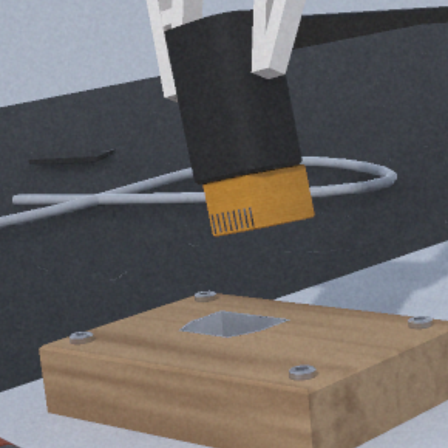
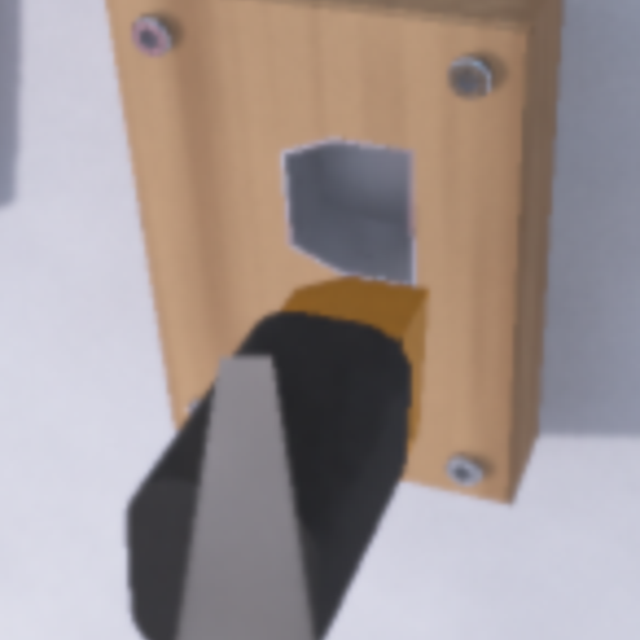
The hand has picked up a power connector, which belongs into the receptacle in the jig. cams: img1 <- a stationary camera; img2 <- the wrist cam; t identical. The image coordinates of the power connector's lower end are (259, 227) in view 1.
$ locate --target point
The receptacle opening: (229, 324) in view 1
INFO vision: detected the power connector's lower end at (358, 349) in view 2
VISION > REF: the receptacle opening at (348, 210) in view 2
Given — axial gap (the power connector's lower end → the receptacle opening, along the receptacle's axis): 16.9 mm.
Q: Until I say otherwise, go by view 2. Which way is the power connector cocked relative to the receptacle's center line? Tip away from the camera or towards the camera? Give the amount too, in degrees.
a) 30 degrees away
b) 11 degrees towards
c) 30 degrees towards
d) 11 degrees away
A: d

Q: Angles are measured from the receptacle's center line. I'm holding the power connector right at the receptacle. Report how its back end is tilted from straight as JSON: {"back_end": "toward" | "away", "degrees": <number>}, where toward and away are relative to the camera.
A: {"back_end": "toward", "degrees": 11}

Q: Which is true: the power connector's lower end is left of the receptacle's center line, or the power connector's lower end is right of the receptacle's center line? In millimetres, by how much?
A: 7.6 mm right
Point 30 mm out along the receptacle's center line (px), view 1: (213, 161)
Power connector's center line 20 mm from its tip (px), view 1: (237, 118)
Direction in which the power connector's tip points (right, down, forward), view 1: [0.19, 0.97, 0.11]
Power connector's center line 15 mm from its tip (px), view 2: (310, 431)
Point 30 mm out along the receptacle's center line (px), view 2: (238, 398)
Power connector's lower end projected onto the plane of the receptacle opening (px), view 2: (412, 247)
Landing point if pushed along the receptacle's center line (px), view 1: (267, 317)

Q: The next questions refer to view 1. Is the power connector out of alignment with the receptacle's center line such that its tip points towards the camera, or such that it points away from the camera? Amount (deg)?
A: 9 degrees towards
